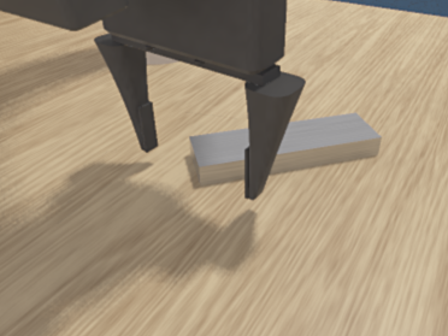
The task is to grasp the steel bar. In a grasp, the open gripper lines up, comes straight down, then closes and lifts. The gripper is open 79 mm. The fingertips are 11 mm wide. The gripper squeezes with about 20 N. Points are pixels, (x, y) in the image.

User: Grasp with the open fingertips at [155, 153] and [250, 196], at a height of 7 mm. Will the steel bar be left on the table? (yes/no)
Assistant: yes
